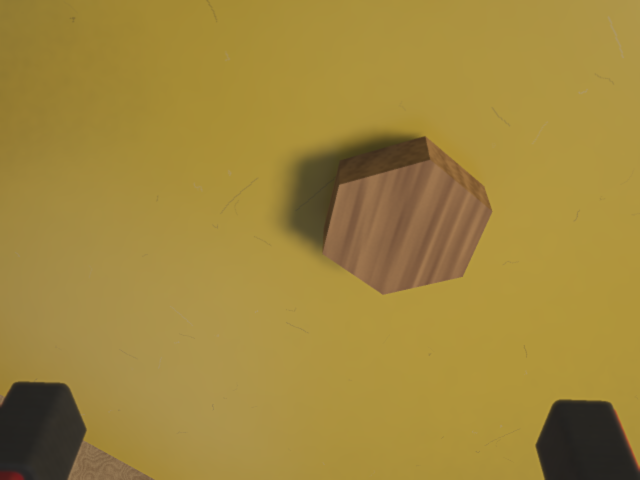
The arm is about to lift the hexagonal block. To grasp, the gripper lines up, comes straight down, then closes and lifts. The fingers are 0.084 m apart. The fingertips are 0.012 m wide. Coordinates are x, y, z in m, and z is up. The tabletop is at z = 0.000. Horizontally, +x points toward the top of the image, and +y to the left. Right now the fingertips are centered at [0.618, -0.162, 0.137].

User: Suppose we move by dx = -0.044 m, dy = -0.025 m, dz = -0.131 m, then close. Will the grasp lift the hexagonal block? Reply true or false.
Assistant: true

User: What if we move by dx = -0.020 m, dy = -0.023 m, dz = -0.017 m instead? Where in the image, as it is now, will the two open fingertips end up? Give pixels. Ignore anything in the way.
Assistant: [229, 401] and [605, 414]

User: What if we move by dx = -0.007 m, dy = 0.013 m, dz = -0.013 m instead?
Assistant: [49, 374] and [454, 387]

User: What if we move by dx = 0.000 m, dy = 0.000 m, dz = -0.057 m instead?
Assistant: [157, 219] and [484, 228]

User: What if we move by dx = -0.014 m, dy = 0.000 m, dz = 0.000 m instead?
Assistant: [97, 449] and [526, 464]

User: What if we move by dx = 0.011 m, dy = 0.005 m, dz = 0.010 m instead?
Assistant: [7, 420] and [545, 438]
